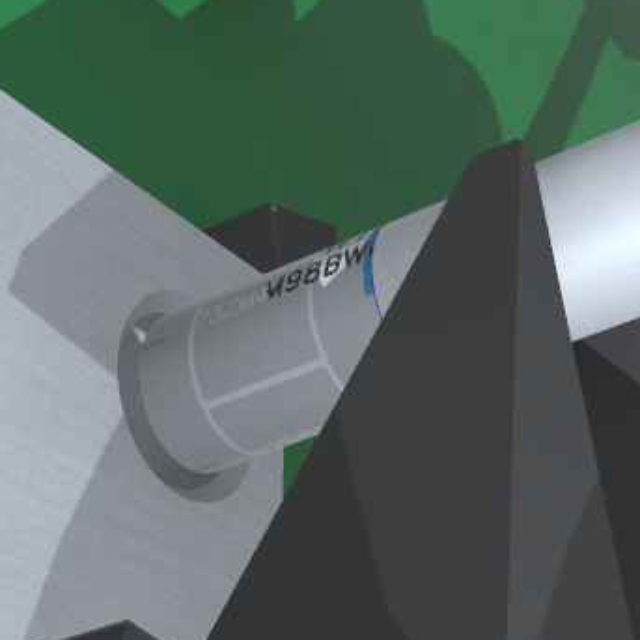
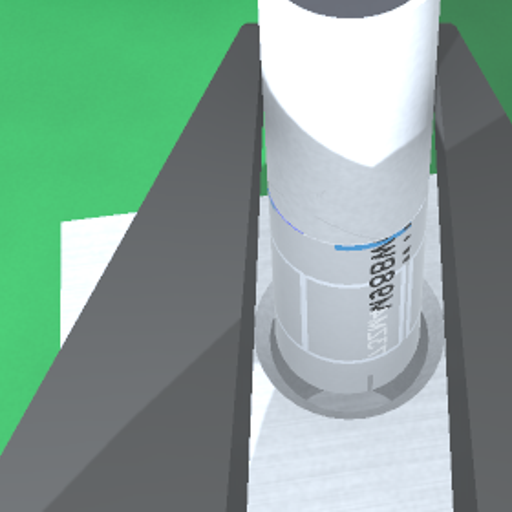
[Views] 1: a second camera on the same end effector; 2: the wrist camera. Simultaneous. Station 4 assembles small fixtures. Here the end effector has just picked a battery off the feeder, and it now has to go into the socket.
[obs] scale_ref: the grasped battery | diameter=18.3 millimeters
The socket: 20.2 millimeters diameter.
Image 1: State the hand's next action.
It's lined up and straight, so slide it straight in.
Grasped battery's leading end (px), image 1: [190, 392]
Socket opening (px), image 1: [190, 393]
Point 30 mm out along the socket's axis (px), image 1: [414, 306]
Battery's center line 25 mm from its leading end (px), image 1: [375, 320]
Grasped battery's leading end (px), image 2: [347, 327]
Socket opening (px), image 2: [349, 327]
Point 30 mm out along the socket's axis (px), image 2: [350, 179]
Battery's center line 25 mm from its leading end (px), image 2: [348, 206]
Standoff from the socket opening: 0.2 mm
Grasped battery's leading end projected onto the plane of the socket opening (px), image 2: [347, 328]
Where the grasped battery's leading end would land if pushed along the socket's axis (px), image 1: [189, 392]
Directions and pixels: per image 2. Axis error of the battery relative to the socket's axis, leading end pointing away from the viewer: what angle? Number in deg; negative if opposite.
0
